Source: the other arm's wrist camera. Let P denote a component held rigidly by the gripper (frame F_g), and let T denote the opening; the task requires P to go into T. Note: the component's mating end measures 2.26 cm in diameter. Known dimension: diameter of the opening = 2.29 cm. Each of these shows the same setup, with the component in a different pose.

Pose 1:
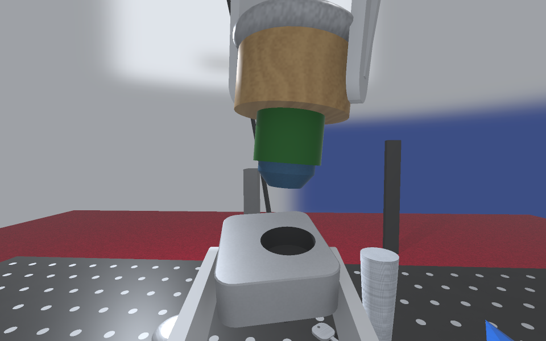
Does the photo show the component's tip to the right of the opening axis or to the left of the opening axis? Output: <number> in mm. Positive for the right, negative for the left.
-1.2
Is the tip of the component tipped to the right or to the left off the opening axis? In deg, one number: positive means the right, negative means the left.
-5

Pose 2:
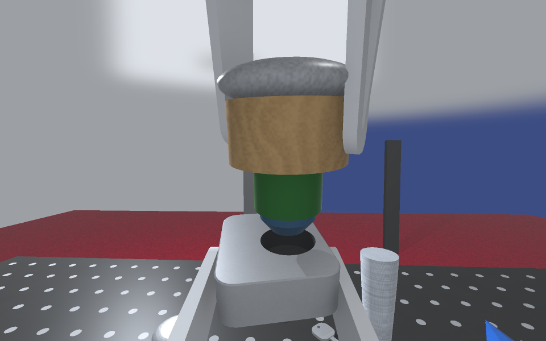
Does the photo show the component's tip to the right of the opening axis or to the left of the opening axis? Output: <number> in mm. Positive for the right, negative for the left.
0.0
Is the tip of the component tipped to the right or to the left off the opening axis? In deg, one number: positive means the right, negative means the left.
0

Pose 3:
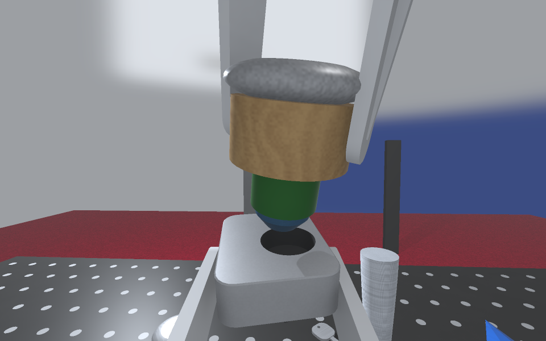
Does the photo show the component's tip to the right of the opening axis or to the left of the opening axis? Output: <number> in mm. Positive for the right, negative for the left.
-2.8
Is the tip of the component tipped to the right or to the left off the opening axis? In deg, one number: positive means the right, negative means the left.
-6

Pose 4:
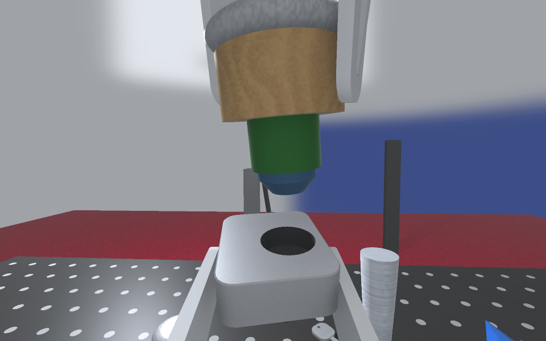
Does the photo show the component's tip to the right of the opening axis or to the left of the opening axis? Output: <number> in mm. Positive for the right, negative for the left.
0.1
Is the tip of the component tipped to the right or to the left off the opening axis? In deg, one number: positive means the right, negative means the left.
4

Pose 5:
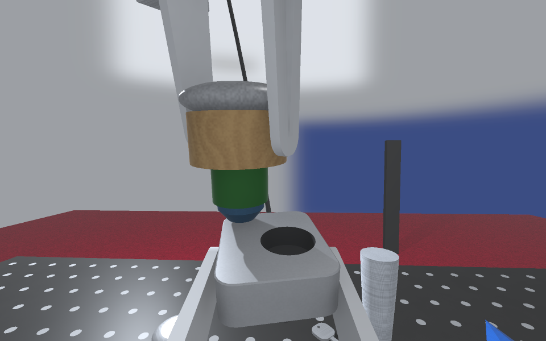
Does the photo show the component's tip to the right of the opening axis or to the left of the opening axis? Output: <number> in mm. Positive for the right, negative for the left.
-20.6
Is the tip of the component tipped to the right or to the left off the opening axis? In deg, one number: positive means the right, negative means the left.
0

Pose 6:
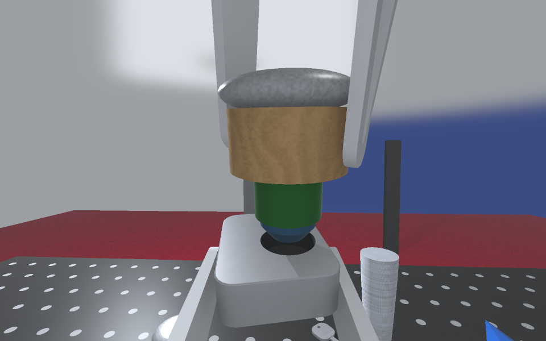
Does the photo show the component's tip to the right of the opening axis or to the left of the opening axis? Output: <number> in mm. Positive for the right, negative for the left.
0.1
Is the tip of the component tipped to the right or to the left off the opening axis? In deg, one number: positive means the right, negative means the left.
0

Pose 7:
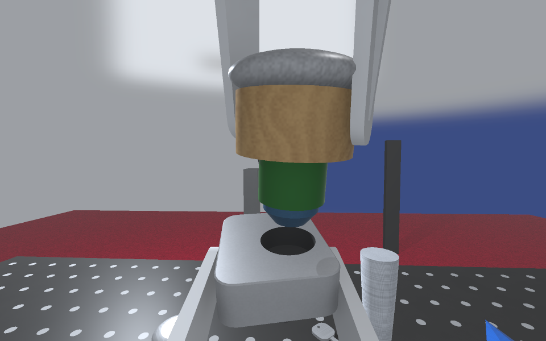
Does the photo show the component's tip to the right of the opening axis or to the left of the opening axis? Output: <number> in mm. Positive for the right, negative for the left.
0.9
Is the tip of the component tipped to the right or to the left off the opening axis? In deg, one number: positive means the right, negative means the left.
-2
